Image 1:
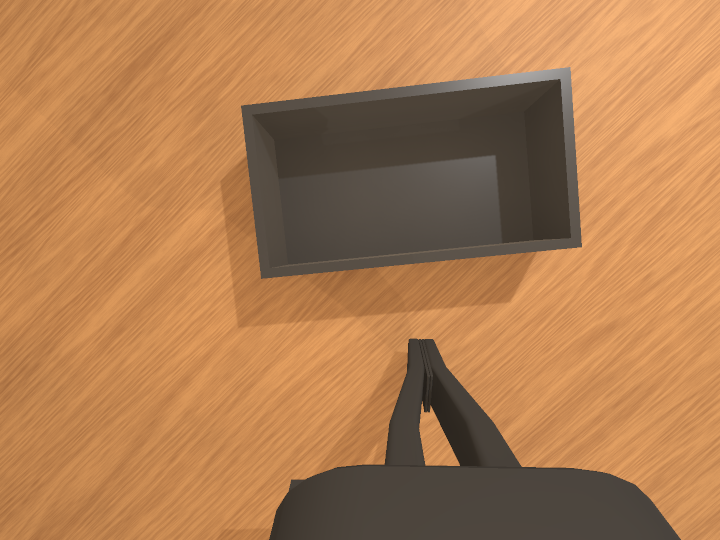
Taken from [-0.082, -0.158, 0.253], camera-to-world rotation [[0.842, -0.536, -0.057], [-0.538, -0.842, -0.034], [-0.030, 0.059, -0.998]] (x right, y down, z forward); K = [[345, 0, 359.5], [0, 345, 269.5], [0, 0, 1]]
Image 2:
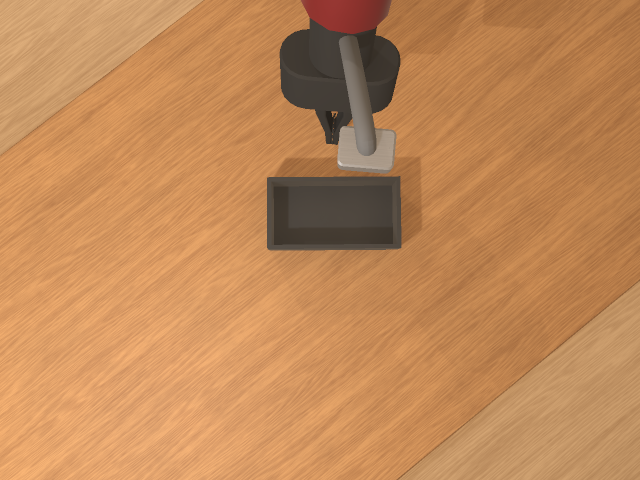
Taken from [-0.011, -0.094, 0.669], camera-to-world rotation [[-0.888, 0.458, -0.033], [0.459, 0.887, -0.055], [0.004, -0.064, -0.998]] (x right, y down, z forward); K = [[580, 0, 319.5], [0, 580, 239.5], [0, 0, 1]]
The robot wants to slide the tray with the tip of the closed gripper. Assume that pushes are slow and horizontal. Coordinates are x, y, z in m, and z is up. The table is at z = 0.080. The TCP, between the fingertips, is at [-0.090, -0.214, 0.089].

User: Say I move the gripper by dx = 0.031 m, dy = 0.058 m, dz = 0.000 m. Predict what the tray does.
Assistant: It slides along with almost no turn.
